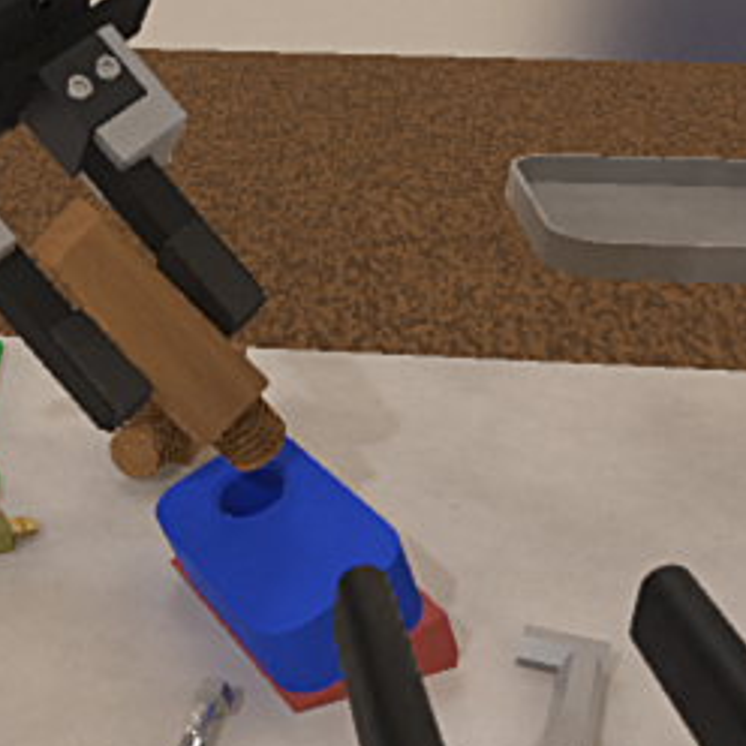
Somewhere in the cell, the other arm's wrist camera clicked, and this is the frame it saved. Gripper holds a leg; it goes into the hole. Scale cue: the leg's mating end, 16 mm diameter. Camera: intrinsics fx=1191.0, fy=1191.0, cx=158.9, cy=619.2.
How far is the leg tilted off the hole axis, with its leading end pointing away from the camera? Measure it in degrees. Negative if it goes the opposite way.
4
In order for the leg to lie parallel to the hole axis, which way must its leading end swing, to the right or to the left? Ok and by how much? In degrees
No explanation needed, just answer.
left, 14 degrees
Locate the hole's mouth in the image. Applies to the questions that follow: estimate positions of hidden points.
(249, 488)
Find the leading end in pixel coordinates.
(258, 444)
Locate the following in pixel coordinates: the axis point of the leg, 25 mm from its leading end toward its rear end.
(198, 378)
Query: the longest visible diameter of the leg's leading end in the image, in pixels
63 px
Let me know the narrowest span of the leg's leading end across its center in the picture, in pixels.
39 px
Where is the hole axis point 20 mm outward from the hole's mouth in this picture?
(220, 424)
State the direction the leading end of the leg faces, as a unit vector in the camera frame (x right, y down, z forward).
[0.58, 0.48, 0.66]
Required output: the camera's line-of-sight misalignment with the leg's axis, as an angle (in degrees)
51 degrees
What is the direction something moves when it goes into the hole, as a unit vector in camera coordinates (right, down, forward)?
[0.38, 0.65, 0.66]
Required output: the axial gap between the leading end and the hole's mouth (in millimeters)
8.7 mm
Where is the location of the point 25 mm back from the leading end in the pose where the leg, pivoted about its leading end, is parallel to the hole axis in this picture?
(220, 358)
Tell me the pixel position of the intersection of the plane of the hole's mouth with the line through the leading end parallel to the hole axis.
(270, 471)
